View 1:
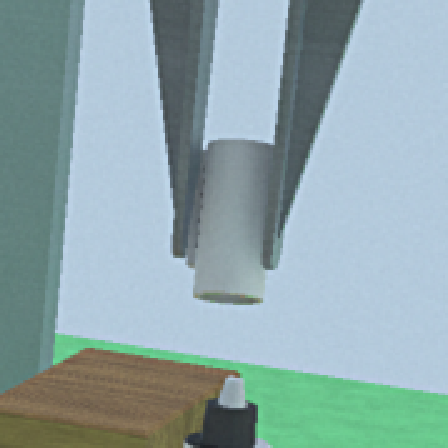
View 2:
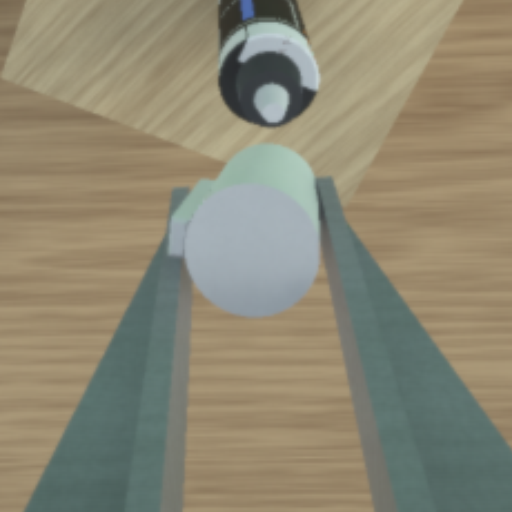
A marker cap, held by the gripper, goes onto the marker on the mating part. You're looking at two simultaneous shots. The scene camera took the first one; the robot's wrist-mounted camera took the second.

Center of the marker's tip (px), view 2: (273, 113)
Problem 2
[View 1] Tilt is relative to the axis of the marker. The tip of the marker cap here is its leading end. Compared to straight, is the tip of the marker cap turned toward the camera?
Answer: Yes
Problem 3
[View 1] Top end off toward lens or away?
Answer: away
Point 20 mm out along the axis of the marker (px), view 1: (243, 299)
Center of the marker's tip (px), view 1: (234, 379)
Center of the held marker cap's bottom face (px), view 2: (267, 192)
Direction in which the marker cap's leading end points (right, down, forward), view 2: [0.15, -0.06, 0.99]
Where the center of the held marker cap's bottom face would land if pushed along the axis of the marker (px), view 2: (261, 139)
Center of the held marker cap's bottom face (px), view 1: (228, 299)
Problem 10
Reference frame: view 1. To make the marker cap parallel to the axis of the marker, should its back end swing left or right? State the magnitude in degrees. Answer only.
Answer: Right, 1 deg
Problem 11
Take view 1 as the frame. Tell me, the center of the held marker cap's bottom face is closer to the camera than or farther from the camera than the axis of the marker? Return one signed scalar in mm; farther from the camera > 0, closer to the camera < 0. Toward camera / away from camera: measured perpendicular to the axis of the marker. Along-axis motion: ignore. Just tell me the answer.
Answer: -4.7
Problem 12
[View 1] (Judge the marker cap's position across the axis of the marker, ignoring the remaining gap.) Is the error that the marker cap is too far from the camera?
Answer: No
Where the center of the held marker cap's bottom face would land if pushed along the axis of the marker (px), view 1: (219, 382)
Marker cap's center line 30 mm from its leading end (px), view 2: (255, 236)
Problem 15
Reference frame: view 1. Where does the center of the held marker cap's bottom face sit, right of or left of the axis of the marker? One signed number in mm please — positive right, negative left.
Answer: -3.8
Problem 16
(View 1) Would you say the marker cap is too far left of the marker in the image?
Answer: Yes
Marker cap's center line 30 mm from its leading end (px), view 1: (239, 176)
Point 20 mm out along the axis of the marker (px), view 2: (280, 162)
